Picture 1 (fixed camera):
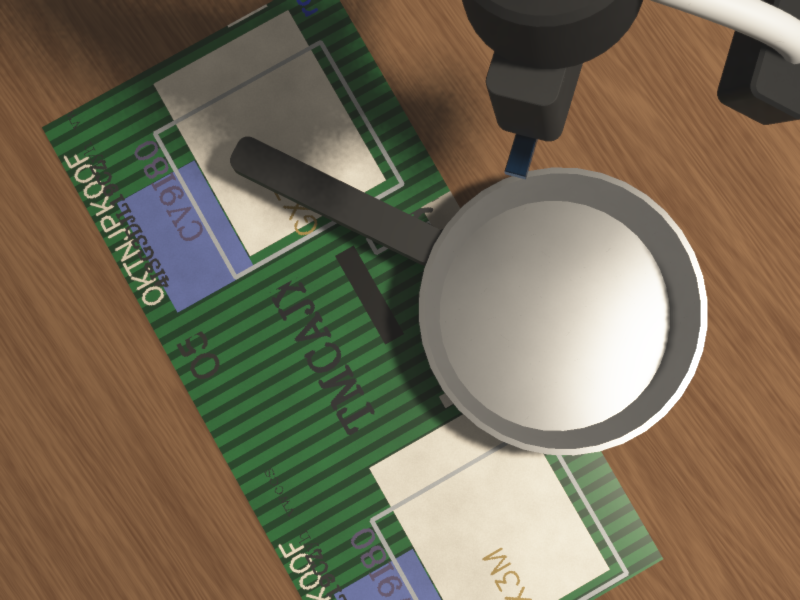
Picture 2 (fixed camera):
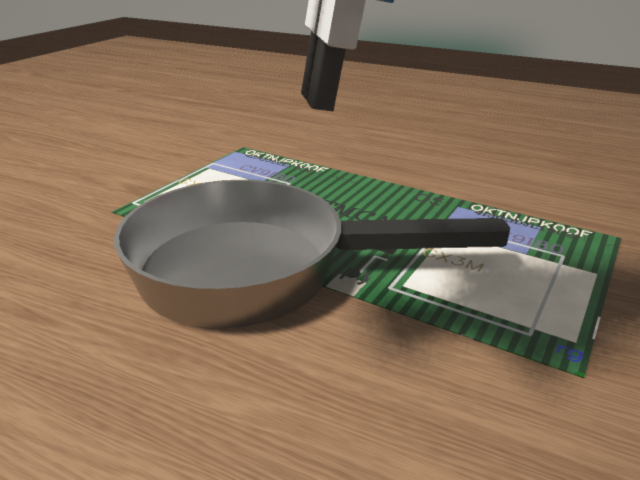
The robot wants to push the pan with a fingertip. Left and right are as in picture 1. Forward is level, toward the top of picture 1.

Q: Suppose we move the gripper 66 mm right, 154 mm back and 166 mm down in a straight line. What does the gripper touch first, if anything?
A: The pan
